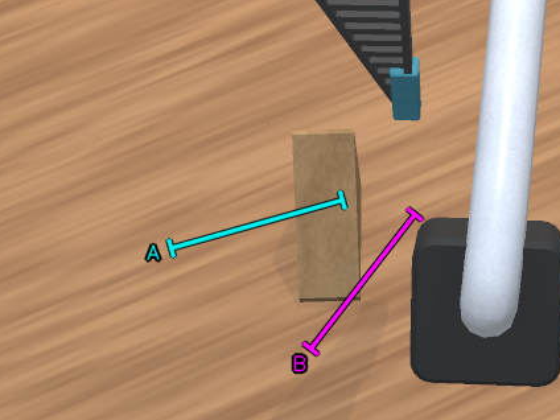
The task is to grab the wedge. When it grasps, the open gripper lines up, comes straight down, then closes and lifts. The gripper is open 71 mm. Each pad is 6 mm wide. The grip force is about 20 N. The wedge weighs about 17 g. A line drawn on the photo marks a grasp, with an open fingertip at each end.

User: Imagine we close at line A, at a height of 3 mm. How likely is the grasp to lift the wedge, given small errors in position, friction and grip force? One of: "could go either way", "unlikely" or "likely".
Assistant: unlikely
